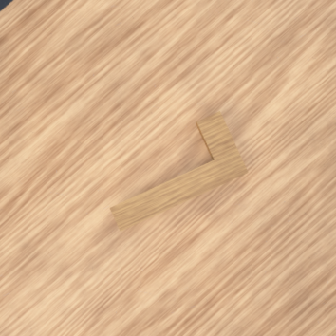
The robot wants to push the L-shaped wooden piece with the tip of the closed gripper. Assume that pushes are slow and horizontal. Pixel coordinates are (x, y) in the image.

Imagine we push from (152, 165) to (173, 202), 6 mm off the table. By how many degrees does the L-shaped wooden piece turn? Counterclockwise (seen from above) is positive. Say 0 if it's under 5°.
23

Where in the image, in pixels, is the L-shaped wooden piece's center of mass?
(187, 177)

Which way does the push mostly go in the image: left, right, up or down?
down
